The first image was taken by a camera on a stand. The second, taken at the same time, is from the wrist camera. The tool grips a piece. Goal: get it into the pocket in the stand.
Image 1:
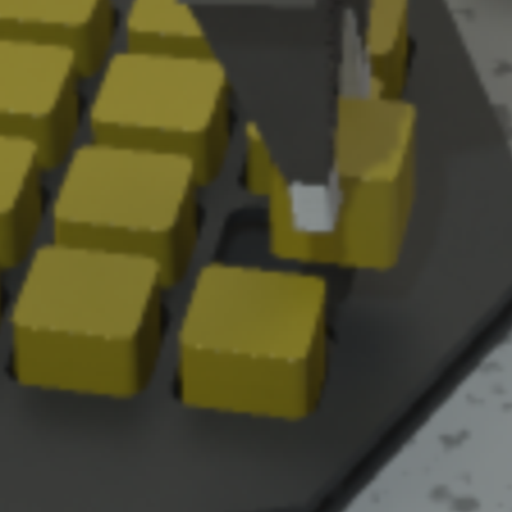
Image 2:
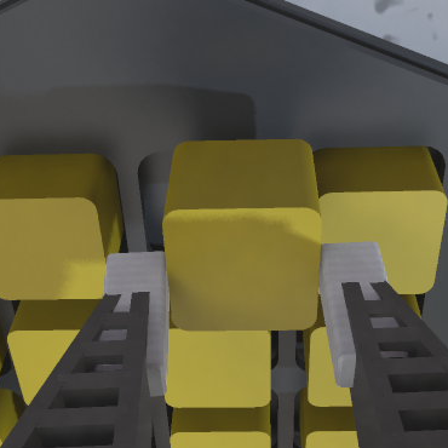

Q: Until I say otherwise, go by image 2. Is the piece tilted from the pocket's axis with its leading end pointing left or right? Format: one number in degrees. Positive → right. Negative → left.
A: 0
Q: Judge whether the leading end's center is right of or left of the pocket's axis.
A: Right
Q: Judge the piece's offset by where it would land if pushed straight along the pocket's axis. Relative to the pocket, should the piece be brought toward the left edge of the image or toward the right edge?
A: It should be brought toward the left edge.
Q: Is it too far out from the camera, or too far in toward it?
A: Too far in toward the camera, 13.2 mm.
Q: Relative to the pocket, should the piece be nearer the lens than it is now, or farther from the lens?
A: Farther
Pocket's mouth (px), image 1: (286, 255)
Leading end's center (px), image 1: (342, 224)
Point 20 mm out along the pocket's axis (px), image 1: (285, 179)
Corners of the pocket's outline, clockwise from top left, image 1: (229, 203), (369, 219), (345, 310), (200, 293)
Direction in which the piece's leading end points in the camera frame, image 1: [0.09, 0.78, 0.62]
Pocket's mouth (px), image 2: (210, 212)
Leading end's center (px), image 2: (243, 200)
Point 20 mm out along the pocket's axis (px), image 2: (206, 269)
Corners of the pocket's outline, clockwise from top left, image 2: (134, 152), (280, 149), (279, 266), (149, 268)
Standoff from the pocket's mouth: 16.1 mm
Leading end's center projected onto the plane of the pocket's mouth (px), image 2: (244, 157)
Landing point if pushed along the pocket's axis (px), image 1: (342, 285)
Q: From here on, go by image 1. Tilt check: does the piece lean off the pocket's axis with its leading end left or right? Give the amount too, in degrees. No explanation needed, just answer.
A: 0°
